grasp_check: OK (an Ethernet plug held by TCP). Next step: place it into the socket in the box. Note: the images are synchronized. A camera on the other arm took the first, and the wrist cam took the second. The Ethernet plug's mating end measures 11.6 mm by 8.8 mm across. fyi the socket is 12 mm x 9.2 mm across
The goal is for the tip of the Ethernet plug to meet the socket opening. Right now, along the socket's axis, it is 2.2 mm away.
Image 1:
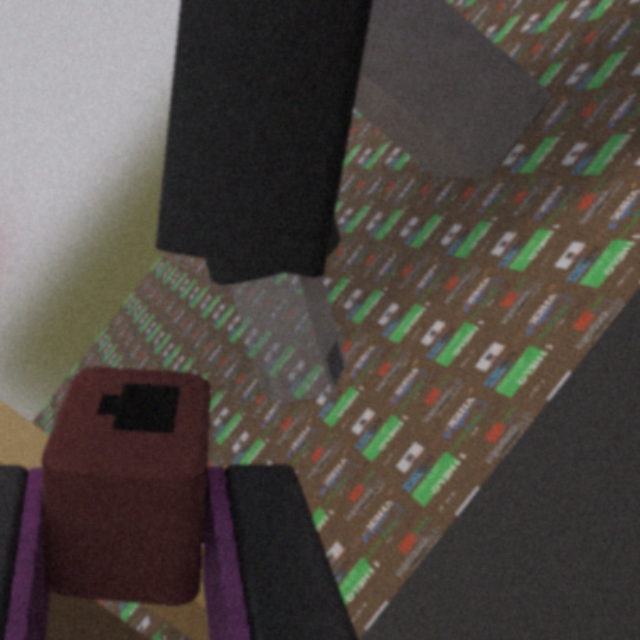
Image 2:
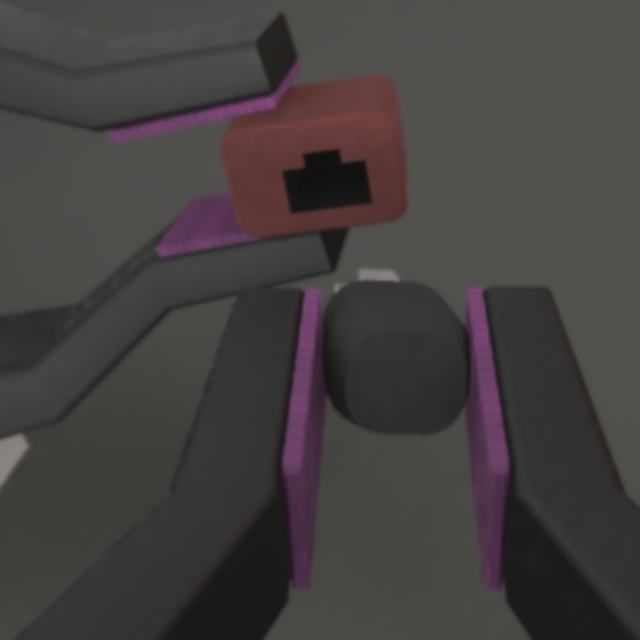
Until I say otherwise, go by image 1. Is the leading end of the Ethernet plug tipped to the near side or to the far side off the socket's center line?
near side
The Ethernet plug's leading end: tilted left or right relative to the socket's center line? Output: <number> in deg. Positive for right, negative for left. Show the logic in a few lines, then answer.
Leading end at (312, 385)
10 mm back along its center line: (289, 304)
If it were straight, that would be at (319, 306)
The difference has a component of 28.2 px left
At about 8.84 px/mm, that's 28.2 / 8.84 = 3.2 mm
Its back end leans asin(3.2 / 10) = 19° that way, so its leading end points right
Answer: 19
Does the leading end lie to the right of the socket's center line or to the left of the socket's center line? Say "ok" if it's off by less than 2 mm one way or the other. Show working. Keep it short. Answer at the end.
Leading end at (312, 385), socket at (147, 406)
Gap along the axis ≈ 2.2 mm
Pushed straight in, it lands at (311, 402)
Its miss has a component of 163.5 px right
Scale that way ≈ 8.58 px/mm
Offset = 163.5 / 8.58 = 19.1 mm
Answer: right
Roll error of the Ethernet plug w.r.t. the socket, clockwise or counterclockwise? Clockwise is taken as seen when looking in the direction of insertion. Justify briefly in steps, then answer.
Across its leading end, its midline runs from (277, 392) to (349, 379)
Matched to the socket, that would run from (276, 394) to (350, 376)
So it's rolled about 13° clockwise
Answer: clockwise
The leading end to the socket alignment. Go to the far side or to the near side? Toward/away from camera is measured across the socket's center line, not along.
near side
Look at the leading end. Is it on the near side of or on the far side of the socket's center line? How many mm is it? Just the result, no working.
far side, 3.9 mm
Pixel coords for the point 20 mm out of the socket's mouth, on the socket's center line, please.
(150, 243)
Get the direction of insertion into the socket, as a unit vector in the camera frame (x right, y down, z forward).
[0.00, 0.95, 0.31]
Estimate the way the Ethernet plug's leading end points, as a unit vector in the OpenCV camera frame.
[0.29, 0.95, 0.08]
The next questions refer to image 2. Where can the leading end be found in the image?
(373, 306)
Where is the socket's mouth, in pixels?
(327, 187)
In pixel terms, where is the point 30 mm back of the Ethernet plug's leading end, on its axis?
(401, 370)
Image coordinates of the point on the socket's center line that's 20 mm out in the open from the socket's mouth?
(314, 260)
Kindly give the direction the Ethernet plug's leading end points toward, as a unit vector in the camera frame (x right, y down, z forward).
[-0.10, 0.00, 0.99]
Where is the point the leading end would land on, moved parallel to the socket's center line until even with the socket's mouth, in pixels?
(374, 298)
